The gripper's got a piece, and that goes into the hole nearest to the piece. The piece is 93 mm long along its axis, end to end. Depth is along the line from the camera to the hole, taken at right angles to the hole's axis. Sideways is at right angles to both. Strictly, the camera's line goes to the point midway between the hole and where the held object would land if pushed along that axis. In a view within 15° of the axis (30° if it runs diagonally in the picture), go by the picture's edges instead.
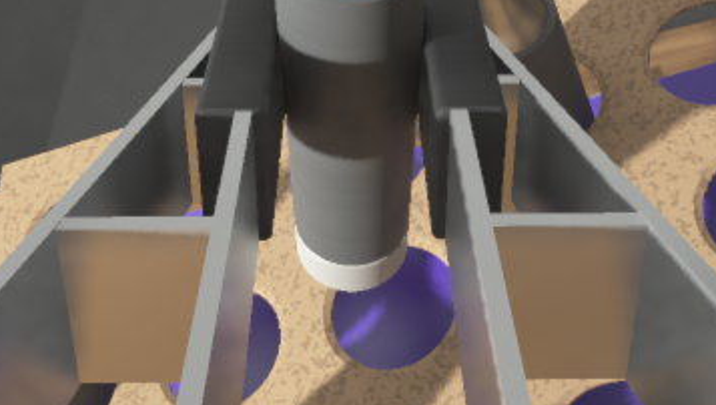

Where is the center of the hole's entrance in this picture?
(391, 302)
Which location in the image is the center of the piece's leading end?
(352, 243)
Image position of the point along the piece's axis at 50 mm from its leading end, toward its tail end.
(350, 48)
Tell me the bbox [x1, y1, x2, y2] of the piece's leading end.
[303, 201, 401, 288]
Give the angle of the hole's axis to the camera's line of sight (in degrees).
31 deg
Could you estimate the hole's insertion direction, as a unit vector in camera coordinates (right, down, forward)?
[0.35, 0.59, 0.73]
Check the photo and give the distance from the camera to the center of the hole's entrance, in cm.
19.2 cm
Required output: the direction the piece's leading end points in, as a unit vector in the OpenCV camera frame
[0.00, 0.65, 0.76]
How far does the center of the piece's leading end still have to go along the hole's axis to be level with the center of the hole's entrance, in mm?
20 mm
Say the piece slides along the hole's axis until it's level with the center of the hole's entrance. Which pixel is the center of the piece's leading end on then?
(390, 292)
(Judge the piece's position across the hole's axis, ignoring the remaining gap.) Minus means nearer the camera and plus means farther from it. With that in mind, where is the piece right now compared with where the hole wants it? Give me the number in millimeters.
+2 mm
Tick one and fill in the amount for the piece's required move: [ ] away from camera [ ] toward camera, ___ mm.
Toward camera, 2 mm
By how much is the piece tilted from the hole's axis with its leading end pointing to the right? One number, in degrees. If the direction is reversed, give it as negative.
-18
